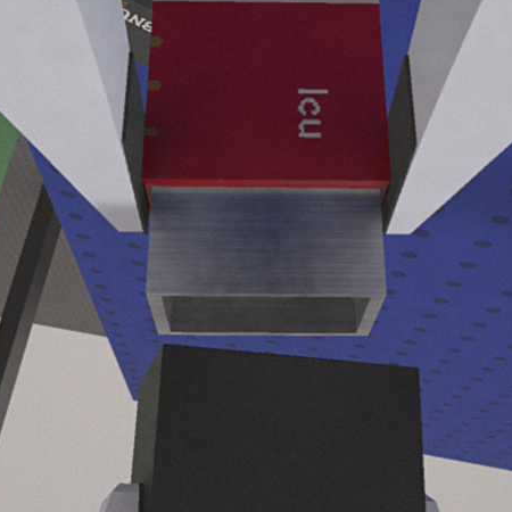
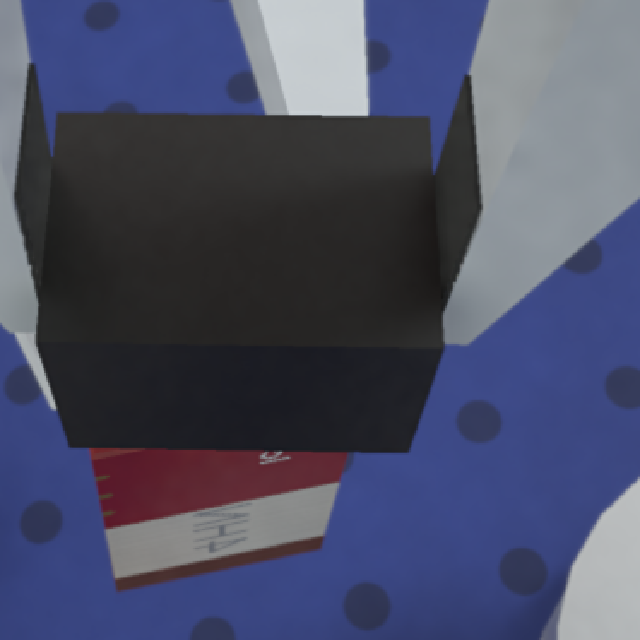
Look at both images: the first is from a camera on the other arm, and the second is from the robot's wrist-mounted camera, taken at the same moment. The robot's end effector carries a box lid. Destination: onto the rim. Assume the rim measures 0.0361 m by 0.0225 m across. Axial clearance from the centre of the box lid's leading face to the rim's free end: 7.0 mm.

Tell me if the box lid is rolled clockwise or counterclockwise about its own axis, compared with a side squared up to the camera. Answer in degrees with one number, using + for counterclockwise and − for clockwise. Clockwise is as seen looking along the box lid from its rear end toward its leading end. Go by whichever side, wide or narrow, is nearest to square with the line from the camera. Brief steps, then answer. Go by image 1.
Across its leading end, its midline runs from [150, 364] to [387, 385]
Square to the camera, that would run from [149, 371] to [394, 378]
So it's rolled about 15° clockwise
So: -15
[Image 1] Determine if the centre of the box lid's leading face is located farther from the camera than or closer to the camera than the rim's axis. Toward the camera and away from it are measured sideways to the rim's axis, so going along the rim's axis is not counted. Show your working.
Image 1: leading end at [272, 374], rim at [264, 315]
Image 2: leading end at [240, 346], rim at [210, 297]
Let g be the gap along the axis, d the offset away from image 1's camera, and s the offset to the right in image 1
s ≈ 1.2 mm
In image 1 it looks 9.8 mm out along the axis: 0.96 g + 0.29 d = 9.8
In image 2 it looks -6.1 mm out along the axis: 0.43 g - 0.87 d + 0.23 s = -6.1
Solving: g = 7.0 mm, d = 10.8 mm
So: Farther
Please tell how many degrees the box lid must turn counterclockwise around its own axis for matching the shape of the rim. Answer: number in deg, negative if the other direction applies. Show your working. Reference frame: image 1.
Across its leading end, its midline runs from [150, 364] to [387, 385]
Matched to the rim, that would run from [149, 370] to [394, 378]
So it's rolled about 13° clockwise
So: 13
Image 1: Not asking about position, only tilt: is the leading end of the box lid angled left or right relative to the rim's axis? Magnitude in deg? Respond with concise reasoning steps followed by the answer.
Leading end at [272, 374]
20 mm back along its center line: [269, 500]
If it were straight, that would be at [272, 500]
The difference has a component of 3.4 px left
At about 6.29 px/mm, that's 3.4 / 6.29 = 0.5 mm
Its rear end leans asin(0.5 / 20) = 1° that way, so its leading end points right
So: Right, 1 degree
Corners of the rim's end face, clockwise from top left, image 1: [145, 292], [386, 294], [367, 335], [158, 334]
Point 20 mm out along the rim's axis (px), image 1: [264, 443]
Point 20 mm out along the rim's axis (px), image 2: [212, 226]
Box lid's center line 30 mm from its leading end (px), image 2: [241, 236]
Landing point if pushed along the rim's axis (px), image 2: [238, 367]
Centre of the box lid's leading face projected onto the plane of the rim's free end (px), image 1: [271, 334]
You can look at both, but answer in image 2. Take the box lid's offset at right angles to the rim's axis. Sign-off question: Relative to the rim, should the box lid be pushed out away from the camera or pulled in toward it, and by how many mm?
Out away from the camera, 10.1 mm
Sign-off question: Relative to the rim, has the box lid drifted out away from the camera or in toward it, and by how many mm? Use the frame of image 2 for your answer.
In toward the camera, 10.1 mm
